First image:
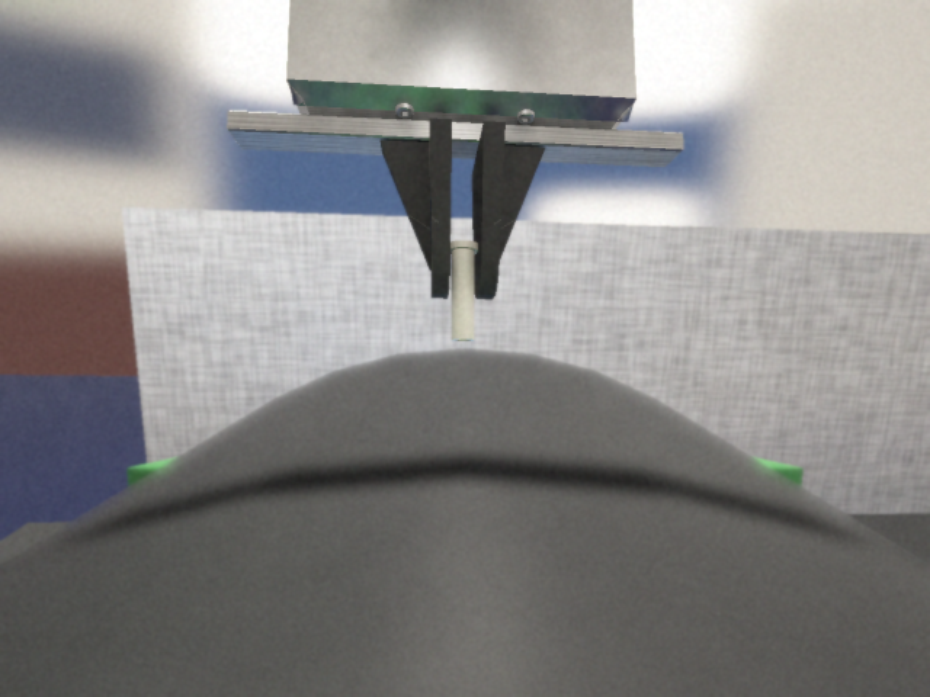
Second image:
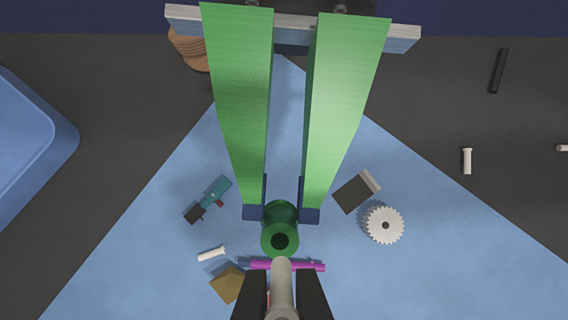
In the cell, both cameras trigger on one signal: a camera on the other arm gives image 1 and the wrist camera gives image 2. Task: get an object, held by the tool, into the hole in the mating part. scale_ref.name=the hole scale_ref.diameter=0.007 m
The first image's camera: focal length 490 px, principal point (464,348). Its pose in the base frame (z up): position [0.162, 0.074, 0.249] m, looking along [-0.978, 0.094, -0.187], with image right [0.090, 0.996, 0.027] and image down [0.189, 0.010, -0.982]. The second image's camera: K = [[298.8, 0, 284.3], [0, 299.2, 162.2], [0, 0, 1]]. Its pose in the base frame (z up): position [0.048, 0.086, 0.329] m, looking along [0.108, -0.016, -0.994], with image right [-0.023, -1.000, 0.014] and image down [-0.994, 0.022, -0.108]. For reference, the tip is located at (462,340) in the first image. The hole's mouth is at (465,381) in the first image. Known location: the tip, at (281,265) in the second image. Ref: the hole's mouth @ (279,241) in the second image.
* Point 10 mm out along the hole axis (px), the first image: (465,345)
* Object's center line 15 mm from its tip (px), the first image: (462,288)
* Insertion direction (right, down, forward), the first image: [0.00, 0.99, -0.10]
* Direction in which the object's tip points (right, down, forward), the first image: [0.00, 0.99, -0.10]
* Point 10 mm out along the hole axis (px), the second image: (279,254)
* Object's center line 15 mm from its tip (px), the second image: (281,292)
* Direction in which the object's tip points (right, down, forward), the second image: [-0.02, -0.18, 0.98]
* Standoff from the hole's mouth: 11.9 mm
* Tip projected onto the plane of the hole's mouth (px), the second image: (280,248)
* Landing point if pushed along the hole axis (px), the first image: (462,381)
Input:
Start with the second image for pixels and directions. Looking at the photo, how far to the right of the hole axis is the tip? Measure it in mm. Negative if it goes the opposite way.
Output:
0.3
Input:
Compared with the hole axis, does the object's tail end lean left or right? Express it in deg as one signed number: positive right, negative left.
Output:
0
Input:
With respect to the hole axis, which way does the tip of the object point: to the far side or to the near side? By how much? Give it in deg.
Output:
0°
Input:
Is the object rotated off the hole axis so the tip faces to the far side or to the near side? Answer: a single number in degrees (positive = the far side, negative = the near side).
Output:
0
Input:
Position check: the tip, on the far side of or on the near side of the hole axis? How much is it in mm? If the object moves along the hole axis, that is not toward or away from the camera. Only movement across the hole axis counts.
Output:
2.9 mm to the far side
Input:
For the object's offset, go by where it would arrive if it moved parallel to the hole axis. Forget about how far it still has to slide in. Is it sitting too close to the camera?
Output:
No
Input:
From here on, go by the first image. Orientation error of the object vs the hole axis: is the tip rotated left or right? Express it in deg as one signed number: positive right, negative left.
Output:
0
